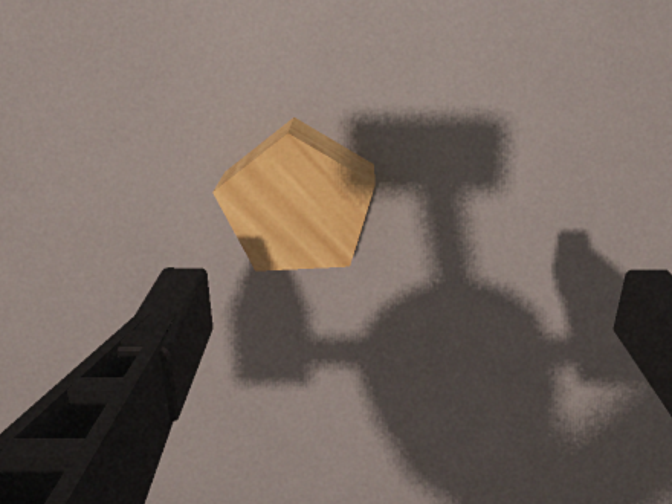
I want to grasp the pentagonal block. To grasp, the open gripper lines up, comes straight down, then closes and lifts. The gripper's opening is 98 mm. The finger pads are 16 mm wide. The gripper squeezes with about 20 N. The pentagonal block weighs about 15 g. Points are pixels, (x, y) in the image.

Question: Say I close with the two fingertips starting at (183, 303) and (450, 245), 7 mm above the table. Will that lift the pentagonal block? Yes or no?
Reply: No
